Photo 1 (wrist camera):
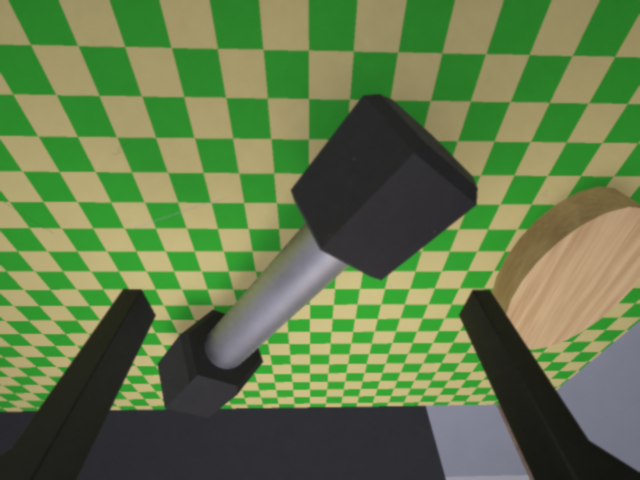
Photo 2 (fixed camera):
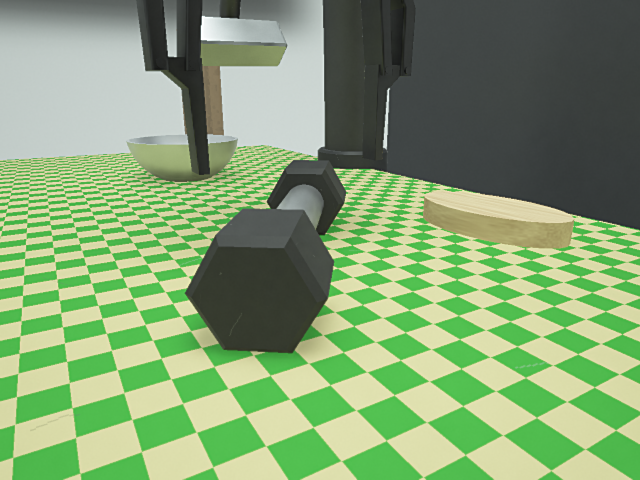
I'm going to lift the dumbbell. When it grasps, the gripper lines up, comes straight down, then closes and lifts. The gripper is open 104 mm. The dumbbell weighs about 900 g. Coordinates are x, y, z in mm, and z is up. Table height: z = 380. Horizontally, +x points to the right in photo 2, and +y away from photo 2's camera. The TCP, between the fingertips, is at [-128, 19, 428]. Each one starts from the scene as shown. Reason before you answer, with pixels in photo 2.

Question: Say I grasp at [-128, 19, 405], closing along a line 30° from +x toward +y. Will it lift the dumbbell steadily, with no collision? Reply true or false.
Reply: Open fingertips: [209, 214] and [367, 194]
Their height above the table: 25 mm
Way in: clear.
The fingers overlap it by 18 mm from their tips.
They meet a corner or a slope.
That's too steep for friction to hold.
Answer: false

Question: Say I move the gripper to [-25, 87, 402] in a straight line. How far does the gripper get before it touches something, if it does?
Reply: Path of the gripper's tip: [294, 165] to [439, 186]
Height above the table: 48 mm to 22 mm
After 66 mm, a finger hits the dumbbell at [304, 173].
Answer: About 66 mm
